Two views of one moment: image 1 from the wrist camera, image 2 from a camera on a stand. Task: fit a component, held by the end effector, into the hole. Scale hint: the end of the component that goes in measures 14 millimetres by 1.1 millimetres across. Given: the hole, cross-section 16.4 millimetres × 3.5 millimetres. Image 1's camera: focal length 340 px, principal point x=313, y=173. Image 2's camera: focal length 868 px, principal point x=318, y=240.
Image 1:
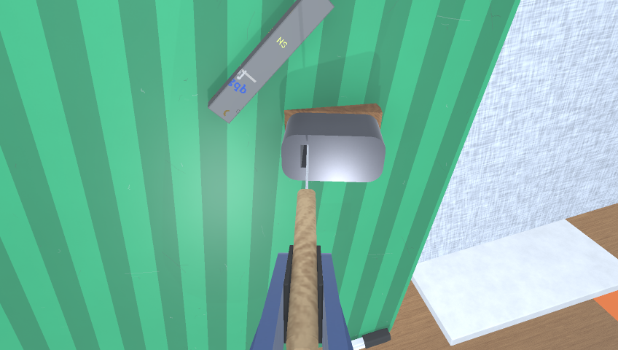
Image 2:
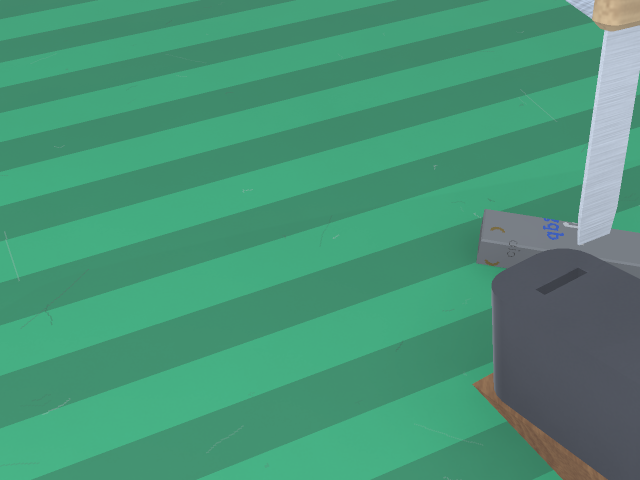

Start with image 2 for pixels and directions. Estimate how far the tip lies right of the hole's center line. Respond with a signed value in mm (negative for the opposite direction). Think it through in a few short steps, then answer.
Tip at x=593, y=238, hole at x=561, y=280
Gap along the axis ≈ 11.3 mm
Pushed straight in, it lands at x=592, y=273
Its miss has a component of 30.3 px right
Scale that way ≈ 3.73 px/mm
Offset = 30.3 / 3.73 = 8.1 mm
So: +8.1
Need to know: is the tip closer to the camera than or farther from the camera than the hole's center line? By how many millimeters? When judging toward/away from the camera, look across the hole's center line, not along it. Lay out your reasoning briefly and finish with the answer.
Image 2: tip at x=593, y=238, hole at x=561, y=280
Image 1: tip at x=307, y=153, hole at x=303, y=156
Let g be the gap along the axis, d the offset away from image 2's camera, and s the offset to the right in image 2
s ≈ 8.1 mm
In image 2 it looks 11.6 mm out along the axis: 0.83 g + 0.55 d - 0.01 s = 11.6
In image 1 it looks -2.1 mm out along the axis: 0.49 g - 0.58 d - 0.65 s = -2.1
Solving: g = 11.3 mm, d = 4.1 mm
So: farther, 4.1 mm
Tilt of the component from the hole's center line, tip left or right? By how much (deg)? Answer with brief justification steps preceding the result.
Tip at x=593, y=238
50 mm back along its center line: x=621, y=60
If it were straight, that would be at x=601, y=63
The difference has a component of 19.8 px right
At about 4.3 px/mm, that's 19.8 / 4.3 = 4.6 mm
Its back end leans asin(4.6 / 50) = 5° that way, so its tip points left
So: left, 5°
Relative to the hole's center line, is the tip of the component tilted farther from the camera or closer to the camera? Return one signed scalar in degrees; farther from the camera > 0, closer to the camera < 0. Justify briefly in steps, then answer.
Tip at x=593, y=238
50 mm back along its center line: x=621, y=60
If it were straight, that would be at x=601, y=63
The difference has a component of 3.1 px farther from the camera
At about 1.41 px/mm, that's 3.1 / 1.41 = 2.2 mm
Its back end leans asin(2.2 / 50) = 3° that way, so its tip points closer to the camera
So: -3
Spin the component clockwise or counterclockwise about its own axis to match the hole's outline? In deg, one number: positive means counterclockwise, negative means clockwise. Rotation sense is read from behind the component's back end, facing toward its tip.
0
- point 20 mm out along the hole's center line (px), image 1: x=301, y=172
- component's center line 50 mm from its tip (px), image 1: x=306, y=194
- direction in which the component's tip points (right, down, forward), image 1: [0.00, -0.45, 0.89]
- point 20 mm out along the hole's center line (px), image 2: x=563, y=217
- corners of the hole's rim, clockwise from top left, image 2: x=535, y=288, x=578, y=266, x=587, y=271, x=544, y=294
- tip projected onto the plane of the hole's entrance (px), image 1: x=308, y=145
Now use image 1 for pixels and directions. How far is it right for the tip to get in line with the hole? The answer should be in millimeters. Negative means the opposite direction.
-2.4
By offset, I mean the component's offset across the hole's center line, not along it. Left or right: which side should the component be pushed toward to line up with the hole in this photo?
left
